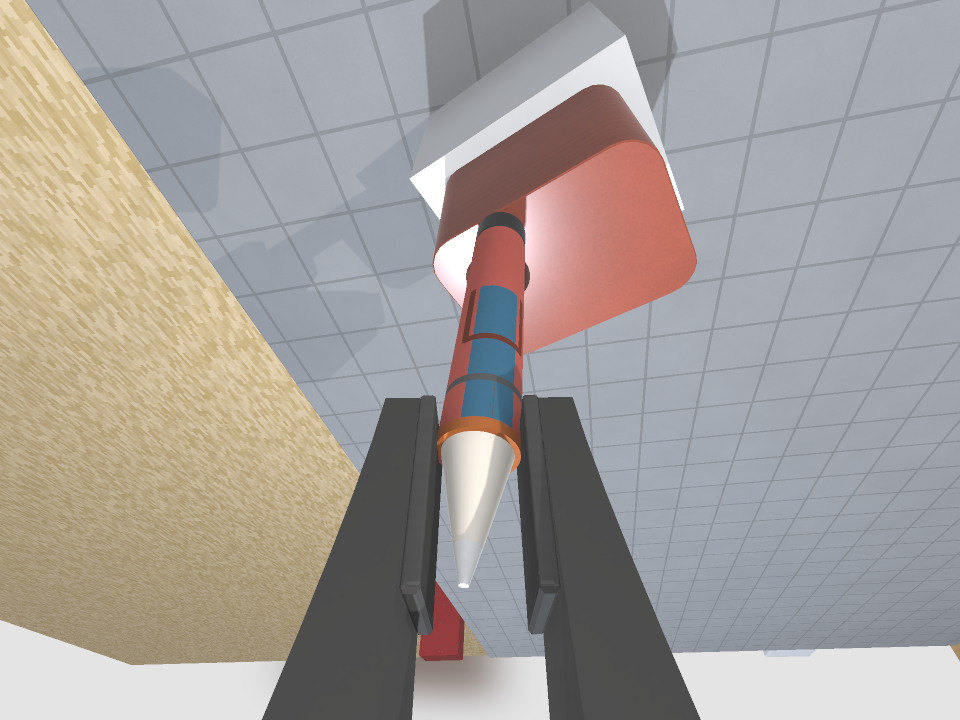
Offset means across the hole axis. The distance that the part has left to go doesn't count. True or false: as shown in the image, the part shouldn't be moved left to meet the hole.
False
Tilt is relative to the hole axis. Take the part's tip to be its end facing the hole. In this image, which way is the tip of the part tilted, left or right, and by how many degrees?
Right, 3 degrees
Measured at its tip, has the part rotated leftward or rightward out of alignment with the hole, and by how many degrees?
Rightward, 3°
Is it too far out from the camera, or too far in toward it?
Too far in toward the camera, 15.0 mm.
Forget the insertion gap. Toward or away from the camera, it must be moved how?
Away from the camera
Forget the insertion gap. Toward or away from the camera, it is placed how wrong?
Too much toward the camera
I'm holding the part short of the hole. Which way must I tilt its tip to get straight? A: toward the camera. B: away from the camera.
A
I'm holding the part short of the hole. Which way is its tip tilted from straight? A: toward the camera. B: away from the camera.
B
